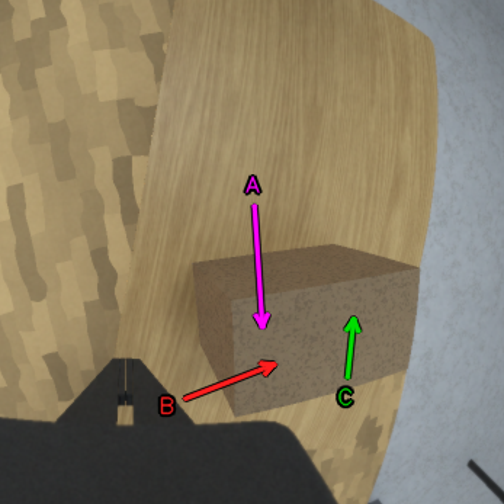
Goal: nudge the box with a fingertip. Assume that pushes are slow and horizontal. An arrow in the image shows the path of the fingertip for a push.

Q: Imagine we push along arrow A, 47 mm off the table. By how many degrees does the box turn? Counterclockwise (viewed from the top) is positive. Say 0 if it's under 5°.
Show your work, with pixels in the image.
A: The push goes from (254, 206) to (262, 326).
In the image, it goes mostly down.
The center of mass is at (299, 312).
The push's line passes left of the center of mass.
Pushing down, left of the center of mass, turns it counterclockwise.
Answer: 21
